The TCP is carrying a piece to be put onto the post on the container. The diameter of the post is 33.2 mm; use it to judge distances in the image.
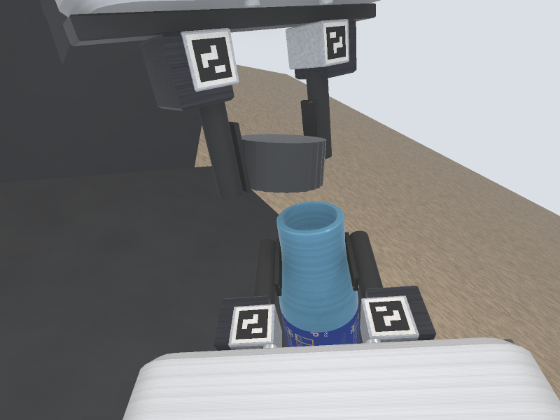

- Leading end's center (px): (280, 181)
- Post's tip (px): (309, 215)
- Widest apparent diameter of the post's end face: 65 px
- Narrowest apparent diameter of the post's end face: 32 px
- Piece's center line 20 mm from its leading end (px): (281, 138)
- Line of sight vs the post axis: 60.8°
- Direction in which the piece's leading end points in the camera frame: [-0.03, 0.95, 0.32]
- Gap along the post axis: 18.5 mm
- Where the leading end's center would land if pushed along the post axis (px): (285, 215)

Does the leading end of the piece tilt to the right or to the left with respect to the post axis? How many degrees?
Left, 9.3°

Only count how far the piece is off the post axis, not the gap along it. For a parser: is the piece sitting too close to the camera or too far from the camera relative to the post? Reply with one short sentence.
It is too far from the camera.

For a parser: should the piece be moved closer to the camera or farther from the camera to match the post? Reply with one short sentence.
It should be moved closer to the camera.

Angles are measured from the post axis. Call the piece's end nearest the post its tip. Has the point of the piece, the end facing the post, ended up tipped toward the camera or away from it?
Toward the camera

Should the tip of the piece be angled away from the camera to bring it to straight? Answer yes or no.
yes
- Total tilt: 12.9°
